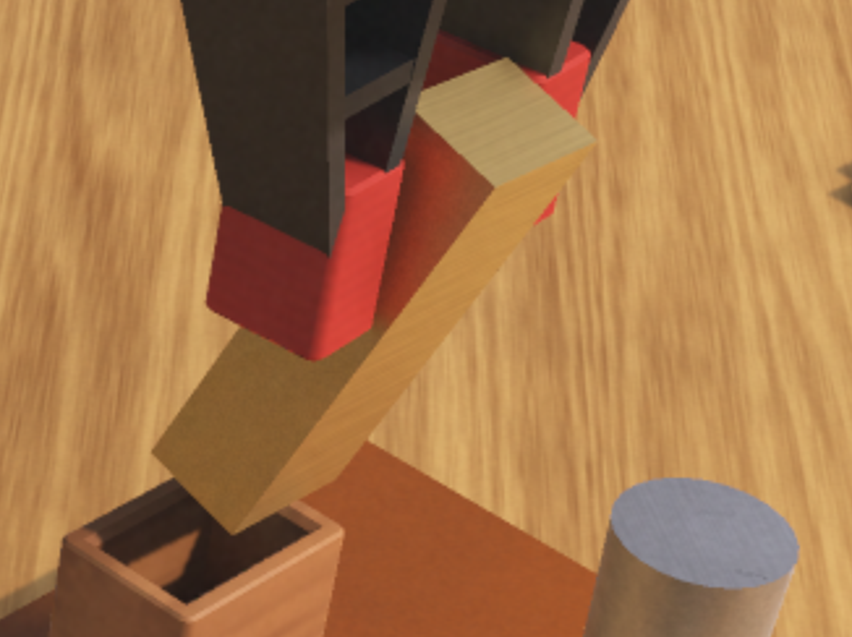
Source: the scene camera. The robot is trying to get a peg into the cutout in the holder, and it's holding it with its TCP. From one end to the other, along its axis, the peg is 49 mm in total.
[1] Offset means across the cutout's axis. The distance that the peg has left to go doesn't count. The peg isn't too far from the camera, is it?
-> Yes, it is.
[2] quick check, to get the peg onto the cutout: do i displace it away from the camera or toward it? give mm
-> toward the camera, 4.1 mm
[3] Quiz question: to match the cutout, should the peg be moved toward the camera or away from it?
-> Toward it
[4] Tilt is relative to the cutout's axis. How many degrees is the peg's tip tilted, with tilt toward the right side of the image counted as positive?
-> -21°
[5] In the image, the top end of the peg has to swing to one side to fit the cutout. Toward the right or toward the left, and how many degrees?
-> Toward the left, 21°
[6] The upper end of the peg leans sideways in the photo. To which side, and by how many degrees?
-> Right, 21°
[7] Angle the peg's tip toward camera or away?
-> toward
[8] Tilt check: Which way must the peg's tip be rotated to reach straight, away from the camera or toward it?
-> The tip must be rotated 4° toward the camera.
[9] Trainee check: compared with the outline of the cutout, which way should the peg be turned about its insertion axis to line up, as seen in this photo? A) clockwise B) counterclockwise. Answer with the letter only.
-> A
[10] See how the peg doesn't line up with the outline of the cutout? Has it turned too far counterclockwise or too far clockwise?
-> counterclockwise
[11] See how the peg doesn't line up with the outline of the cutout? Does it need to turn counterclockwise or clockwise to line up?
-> clockwise
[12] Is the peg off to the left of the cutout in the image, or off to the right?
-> It's off to the right.
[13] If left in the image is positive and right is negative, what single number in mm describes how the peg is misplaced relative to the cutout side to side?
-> -2.8 mm
